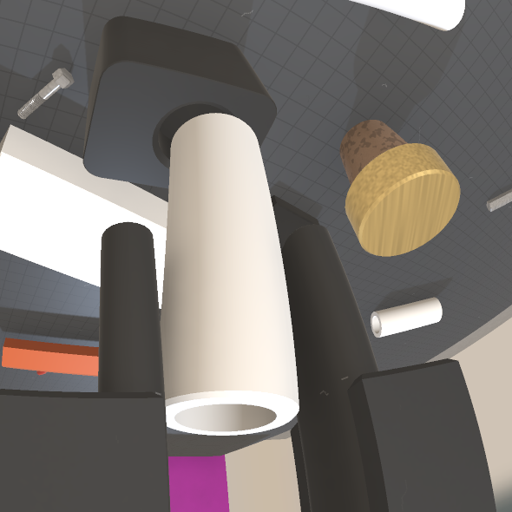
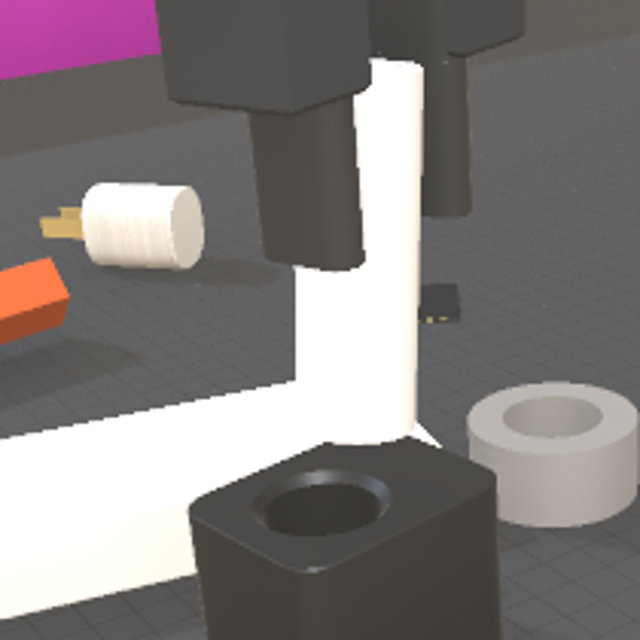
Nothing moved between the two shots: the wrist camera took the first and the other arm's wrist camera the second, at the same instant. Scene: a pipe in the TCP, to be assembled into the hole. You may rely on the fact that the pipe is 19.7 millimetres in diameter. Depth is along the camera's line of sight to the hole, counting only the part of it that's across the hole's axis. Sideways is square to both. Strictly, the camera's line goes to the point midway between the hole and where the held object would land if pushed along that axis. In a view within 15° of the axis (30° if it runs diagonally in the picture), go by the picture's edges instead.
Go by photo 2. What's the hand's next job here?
Swing the pipe's rear end 5° to the left and 6° toward the viewer, pivoting on its tip. Move the pipe 7.0 mm to the left and 5.8 mm away from the viewer. Then slide it straight in.
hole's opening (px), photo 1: (197, 140)
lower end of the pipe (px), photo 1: (214, 151)
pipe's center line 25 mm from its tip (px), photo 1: (221, 235)
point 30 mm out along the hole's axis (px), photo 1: (218, 222)
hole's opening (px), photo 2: (321, 502)
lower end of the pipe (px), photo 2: (355, 424)
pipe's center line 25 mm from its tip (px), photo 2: (357, 275)
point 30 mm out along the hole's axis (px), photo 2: (305, 341)
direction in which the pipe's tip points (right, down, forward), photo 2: [-0.03, 0.94, 0.35]
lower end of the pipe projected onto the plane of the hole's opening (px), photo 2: (363, 514)
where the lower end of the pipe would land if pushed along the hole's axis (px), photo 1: (202, 111)
